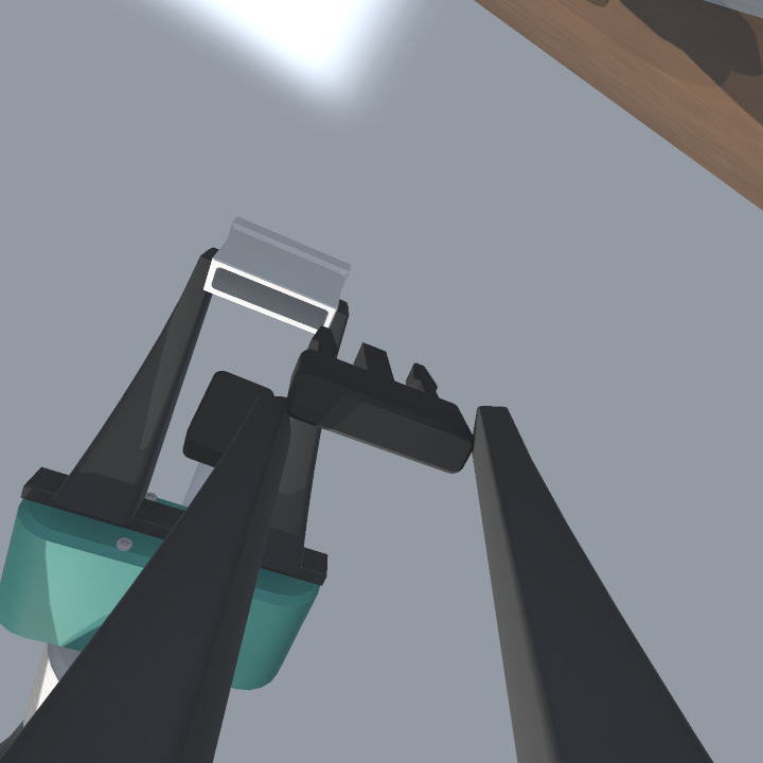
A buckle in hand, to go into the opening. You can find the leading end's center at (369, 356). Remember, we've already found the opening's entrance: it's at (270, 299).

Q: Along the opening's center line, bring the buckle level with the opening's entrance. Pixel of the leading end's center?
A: (371, 321)
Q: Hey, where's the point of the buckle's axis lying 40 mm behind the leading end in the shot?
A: (382, 425)
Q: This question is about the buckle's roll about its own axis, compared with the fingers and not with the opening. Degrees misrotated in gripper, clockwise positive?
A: +21°
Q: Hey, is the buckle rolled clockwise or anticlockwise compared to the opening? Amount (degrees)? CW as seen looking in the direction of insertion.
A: 0°
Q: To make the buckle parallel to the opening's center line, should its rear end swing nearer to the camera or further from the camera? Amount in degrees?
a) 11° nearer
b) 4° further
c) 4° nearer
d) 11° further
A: d
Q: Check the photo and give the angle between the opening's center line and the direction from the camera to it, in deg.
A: 26°
